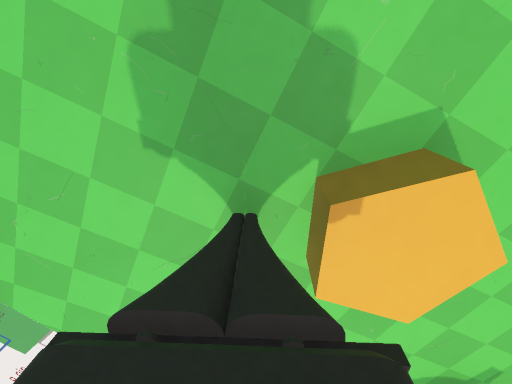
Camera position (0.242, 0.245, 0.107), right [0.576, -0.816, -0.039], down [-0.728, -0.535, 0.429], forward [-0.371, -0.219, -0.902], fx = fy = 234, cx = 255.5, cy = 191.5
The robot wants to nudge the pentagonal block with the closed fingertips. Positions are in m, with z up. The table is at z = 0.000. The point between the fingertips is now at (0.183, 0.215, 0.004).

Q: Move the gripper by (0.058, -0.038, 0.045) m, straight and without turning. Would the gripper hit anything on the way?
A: Yes

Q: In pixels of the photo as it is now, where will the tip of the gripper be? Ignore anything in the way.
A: (454, 236)
